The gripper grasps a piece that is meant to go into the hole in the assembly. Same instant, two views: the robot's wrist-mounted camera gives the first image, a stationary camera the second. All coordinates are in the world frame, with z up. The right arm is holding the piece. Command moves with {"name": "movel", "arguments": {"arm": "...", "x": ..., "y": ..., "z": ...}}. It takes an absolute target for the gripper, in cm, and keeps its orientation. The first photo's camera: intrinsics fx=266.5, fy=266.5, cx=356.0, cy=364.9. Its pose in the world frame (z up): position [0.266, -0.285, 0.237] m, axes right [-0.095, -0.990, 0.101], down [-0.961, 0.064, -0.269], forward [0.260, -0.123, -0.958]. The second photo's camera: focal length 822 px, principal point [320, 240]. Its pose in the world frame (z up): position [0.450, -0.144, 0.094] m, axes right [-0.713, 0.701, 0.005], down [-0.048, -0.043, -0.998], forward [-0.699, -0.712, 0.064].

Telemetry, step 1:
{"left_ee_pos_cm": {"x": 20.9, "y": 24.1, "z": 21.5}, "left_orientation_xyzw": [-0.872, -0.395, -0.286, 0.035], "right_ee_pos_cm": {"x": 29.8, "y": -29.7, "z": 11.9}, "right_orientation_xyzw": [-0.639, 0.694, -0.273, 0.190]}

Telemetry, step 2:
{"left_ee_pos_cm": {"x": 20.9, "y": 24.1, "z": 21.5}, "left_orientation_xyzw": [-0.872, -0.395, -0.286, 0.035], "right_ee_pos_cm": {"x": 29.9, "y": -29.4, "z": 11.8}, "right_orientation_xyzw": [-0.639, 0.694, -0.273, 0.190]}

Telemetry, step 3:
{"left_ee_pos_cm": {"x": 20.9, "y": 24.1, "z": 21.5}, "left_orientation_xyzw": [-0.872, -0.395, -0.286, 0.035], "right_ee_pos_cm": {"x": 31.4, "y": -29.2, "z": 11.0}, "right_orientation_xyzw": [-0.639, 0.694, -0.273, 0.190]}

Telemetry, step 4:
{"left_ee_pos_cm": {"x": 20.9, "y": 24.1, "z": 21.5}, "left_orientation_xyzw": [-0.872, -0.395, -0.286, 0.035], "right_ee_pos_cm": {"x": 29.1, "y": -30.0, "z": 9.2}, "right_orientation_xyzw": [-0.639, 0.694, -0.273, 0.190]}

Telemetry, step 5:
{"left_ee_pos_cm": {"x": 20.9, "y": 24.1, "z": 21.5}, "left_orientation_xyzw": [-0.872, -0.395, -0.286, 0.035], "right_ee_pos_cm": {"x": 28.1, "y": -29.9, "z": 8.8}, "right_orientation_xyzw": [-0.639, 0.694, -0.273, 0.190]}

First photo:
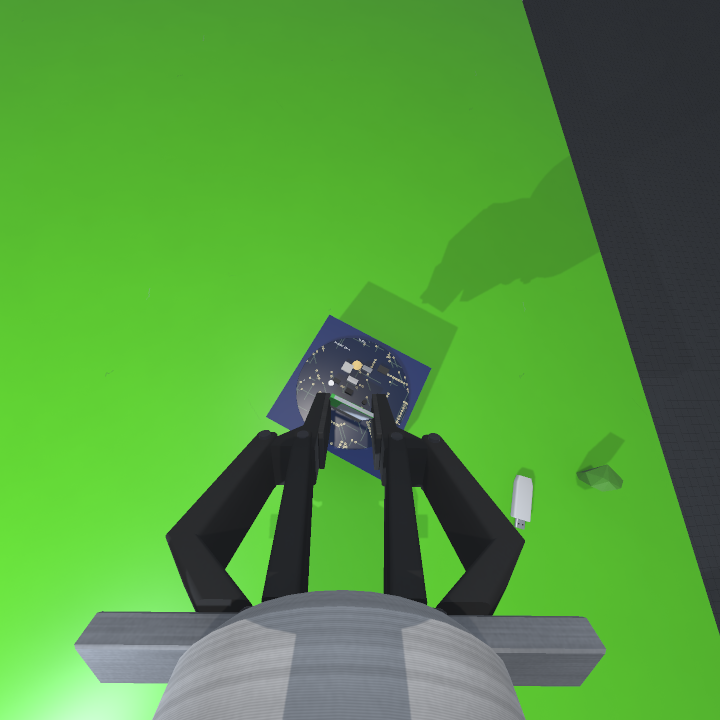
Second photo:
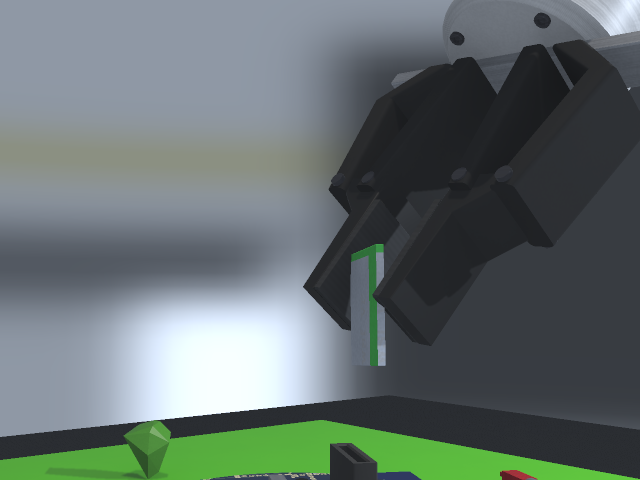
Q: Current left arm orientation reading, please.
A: [-0.872, -0.395, -0.286, 0.035]
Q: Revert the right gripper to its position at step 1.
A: {"name": "movel", "arguments": {"arm": "right", "x": 29.8, "y": -29.7, "z": 11.9}}
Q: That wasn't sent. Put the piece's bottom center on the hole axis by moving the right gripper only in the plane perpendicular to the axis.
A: {"name": "movel", "arguments": {"arm": "right", "x": 28.5, "y": -30.1, "z": 8.8}}
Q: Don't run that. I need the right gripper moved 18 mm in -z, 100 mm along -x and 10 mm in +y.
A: {"name": "movel", "arguments": {"arm": "right", "x": 18.1, "y": -28.9, "z": 7.0}}
